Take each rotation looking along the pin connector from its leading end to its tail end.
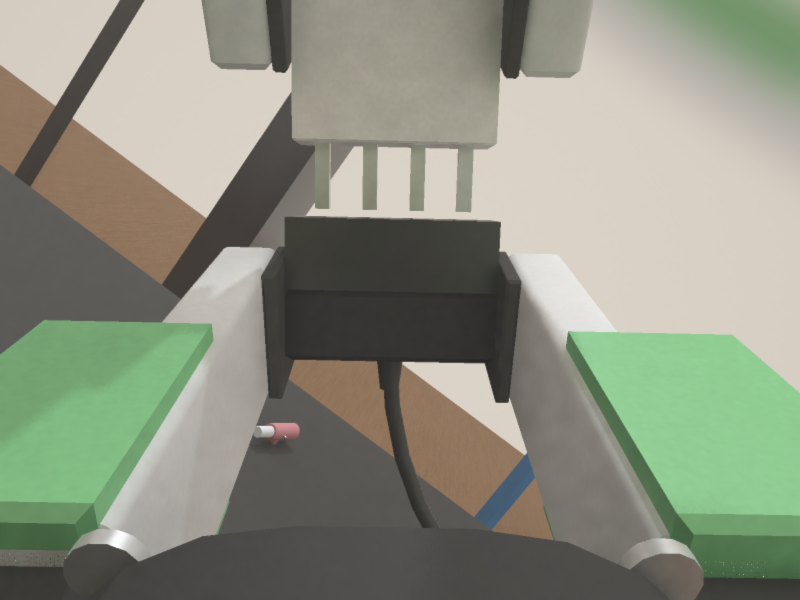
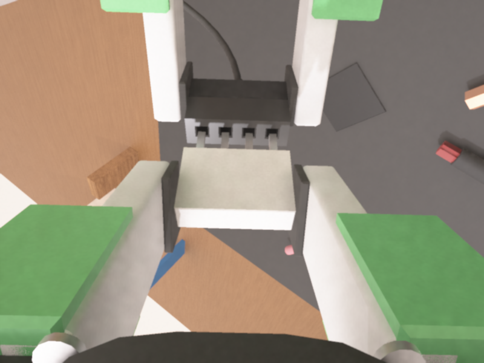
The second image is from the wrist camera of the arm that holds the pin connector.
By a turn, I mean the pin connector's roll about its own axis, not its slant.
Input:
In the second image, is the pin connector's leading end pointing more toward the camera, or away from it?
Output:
Away
